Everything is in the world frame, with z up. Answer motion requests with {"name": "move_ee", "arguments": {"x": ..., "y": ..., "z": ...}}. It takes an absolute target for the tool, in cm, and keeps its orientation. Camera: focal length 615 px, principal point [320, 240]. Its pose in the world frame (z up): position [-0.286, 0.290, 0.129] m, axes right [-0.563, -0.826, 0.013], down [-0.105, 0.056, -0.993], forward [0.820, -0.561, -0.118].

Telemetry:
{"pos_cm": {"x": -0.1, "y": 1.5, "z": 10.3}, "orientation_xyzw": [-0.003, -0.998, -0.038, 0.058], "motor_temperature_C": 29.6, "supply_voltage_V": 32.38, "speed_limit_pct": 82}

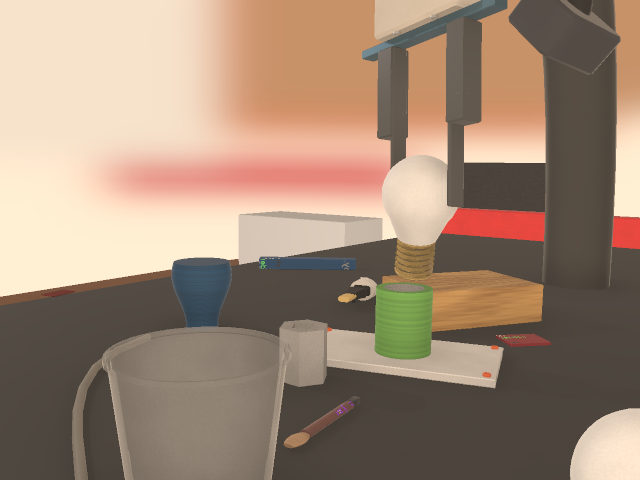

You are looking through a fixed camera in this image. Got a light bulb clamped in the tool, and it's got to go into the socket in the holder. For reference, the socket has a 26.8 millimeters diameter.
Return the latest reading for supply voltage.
32.38 V
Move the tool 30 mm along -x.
{"name": "move_ee", "arguments": {"x": -3.1, "y": 1.5, "z": 10.3}}
